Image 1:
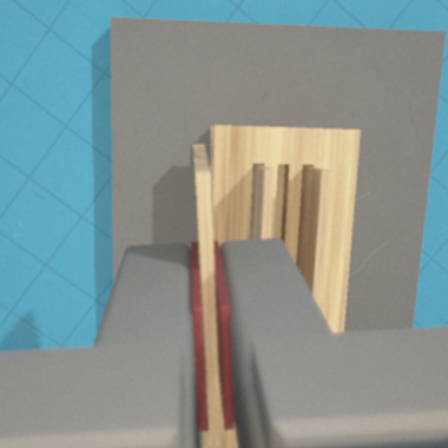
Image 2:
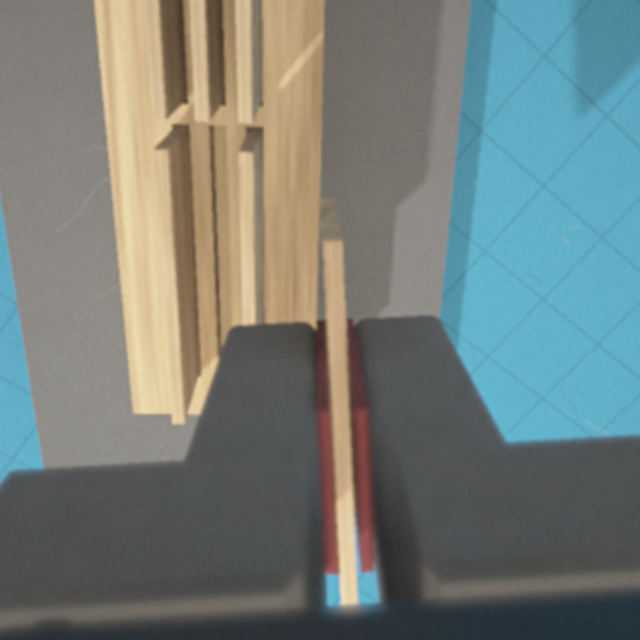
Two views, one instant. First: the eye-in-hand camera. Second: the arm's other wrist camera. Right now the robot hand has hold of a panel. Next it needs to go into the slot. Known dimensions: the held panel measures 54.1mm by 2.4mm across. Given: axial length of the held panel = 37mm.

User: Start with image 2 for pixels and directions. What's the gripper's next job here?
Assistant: Swing the panel's back end 6° further from the camera, pivoting on its leading end. Twist it 4° clockwise, as seen from its back end. Move the panel 23.7 mm to the left and 3.1 mm nearer to the camera. Then guide it straight in.
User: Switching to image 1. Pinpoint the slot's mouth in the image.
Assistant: (278,258)
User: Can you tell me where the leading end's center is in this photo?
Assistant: (204,258)
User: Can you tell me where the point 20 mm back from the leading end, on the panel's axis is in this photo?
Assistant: (206,288)
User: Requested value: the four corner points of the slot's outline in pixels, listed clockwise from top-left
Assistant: (277,163), (289,164), (279,345), (267,345)
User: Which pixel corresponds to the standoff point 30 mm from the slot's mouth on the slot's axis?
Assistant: (297,282)
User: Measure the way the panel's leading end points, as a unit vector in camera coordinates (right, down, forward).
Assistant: [-0.05, -0.34, 0.94]
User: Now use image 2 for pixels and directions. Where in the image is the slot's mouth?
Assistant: (222,260)
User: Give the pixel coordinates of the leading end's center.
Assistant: (334,350)
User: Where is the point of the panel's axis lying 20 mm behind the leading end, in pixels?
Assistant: (337,392)
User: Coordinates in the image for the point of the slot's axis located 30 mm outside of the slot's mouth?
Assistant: (204,315)
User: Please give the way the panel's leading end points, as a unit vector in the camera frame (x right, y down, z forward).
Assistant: [-0.05, -0.34, 0.94]
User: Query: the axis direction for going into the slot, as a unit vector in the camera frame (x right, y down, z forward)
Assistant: [-0.04, -0.44, 0.90]
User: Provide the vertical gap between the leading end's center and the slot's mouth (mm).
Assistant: 30.8
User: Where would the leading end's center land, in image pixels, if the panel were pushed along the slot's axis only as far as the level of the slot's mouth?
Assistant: (331,289)
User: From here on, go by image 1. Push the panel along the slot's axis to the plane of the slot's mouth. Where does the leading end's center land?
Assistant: (201,236)
